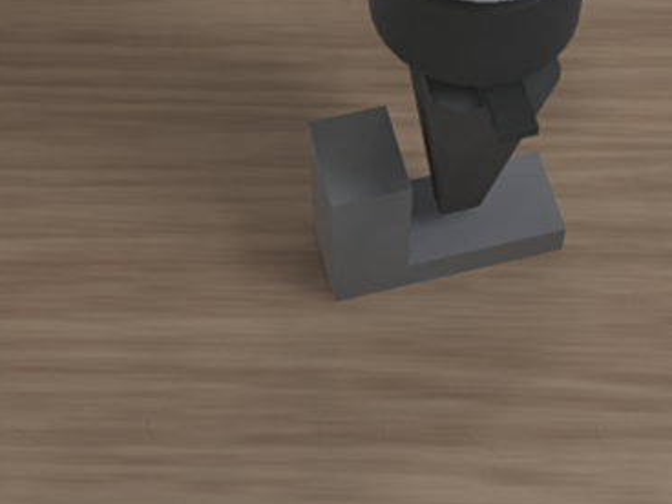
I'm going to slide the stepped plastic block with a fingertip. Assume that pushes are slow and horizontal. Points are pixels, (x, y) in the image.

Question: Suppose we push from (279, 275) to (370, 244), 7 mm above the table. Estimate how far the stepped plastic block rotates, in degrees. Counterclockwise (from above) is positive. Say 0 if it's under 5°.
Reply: 0
